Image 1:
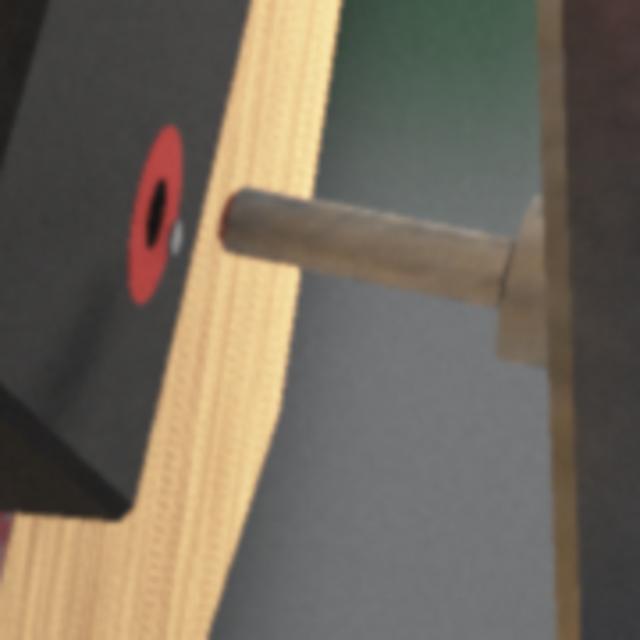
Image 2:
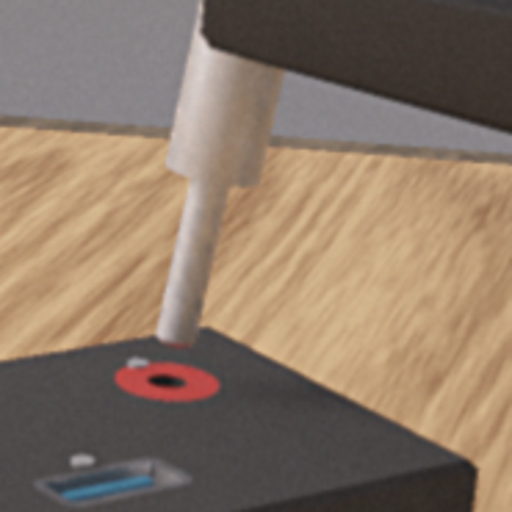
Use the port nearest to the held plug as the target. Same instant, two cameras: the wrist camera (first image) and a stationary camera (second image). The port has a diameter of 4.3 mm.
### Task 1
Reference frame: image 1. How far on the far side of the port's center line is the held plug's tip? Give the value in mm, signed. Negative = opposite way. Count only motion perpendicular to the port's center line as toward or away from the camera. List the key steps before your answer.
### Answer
Image 1: tip at (226, 217), port at (155, 213)
Image 2: tip at (175, 343), port at (167, 381)
Let g be the gap along the axis, d the offset away from image 1's camera, and s the offset downward in image 1
s ≈ -0.2 mm
In image 1 it looks 4.1 mm out along the axis: 0.97 g + 0.24 d = 4.1
In image 2 it looks 0.4 mm across the axis (right is positive): -0.81 d + 0.58 s = 0.4
Solving: g = 4.4 mm, d = -0.6 mm
So: -0.6

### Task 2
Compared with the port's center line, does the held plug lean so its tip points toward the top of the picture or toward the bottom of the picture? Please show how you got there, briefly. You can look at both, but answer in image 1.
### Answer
Tip at (226, 217)
10 mm back along its center line: (388, 250)
If it were straight, that would be at (393, 232)
The difference has a component of 18.3 px toward the bottom of the picture
At about 17.56 px/mm, that's 18.3 / 17.56 = 1.0 mm
Its rear end leans asin(1.0 / 10) = 6° that way, so its tip points toward the top of the picture
So: Up
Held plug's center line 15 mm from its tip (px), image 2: (206, 201)
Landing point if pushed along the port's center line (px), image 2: (170, 383)
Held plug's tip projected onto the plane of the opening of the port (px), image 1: (153, 210)
